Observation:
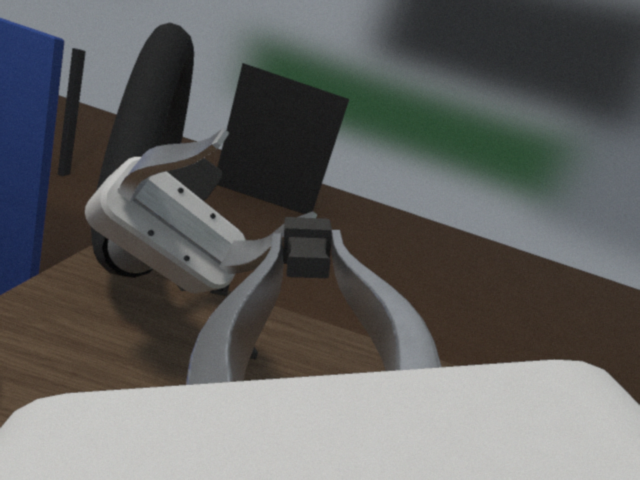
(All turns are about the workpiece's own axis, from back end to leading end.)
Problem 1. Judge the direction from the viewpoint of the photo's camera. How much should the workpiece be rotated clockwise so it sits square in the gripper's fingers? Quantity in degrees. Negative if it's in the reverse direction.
-6.4

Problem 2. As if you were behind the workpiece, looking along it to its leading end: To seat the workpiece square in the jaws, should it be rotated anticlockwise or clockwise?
Anticlockwise

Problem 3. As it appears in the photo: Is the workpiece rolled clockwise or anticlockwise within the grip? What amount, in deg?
Clockwise, 6.4°

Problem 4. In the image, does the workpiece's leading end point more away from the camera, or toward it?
Away
